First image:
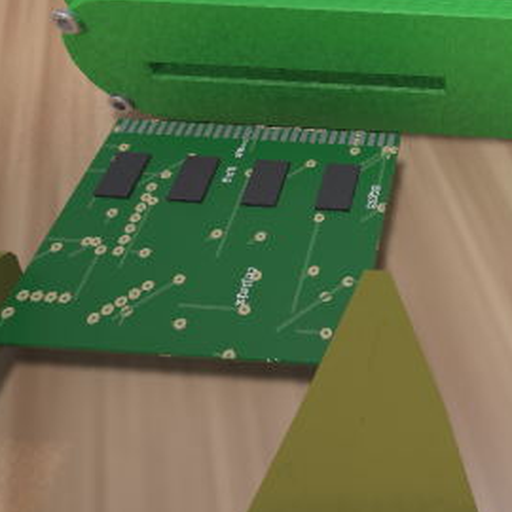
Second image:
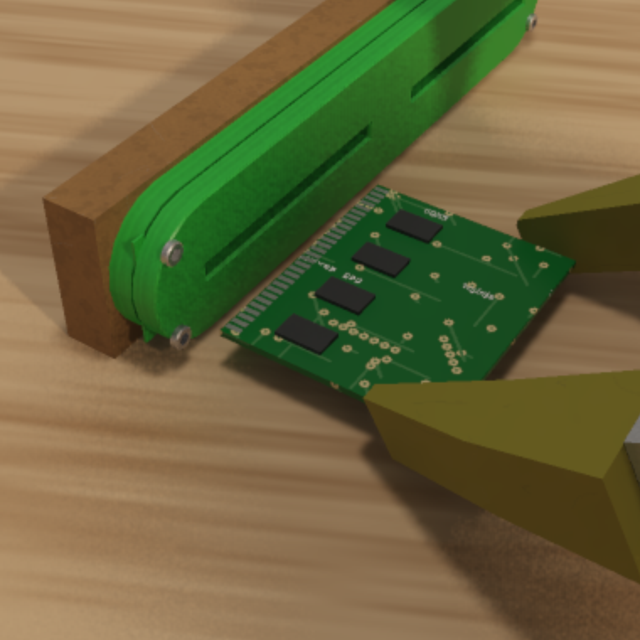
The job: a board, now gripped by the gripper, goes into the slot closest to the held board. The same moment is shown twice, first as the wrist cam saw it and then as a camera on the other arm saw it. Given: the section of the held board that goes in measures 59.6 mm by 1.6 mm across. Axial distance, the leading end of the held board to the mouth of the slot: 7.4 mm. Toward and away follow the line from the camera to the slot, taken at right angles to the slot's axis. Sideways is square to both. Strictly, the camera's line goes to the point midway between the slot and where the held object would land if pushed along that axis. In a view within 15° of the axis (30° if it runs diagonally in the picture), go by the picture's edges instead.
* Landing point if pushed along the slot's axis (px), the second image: (275, 242)
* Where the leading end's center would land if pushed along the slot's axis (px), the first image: (269, 103)
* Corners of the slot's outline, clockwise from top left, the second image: (207, 264), (370, 125), (369, 137), (208, 277)
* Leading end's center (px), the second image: (304, 254)
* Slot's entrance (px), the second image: (294, 195)
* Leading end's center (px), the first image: (259, 128)
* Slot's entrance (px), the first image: (295, 77)
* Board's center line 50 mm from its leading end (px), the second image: (512, 342)

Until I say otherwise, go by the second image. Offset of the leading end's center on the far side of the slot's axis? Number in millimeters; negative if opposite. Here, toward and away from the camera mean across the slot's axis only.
0
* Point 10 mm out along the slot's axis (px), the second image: (333, 211)
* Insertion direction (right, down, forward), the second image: [-0.85, -0.37, 0.36]

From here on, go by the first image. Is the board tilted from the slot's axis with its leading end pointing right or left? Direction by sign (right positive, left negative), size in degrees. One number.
0
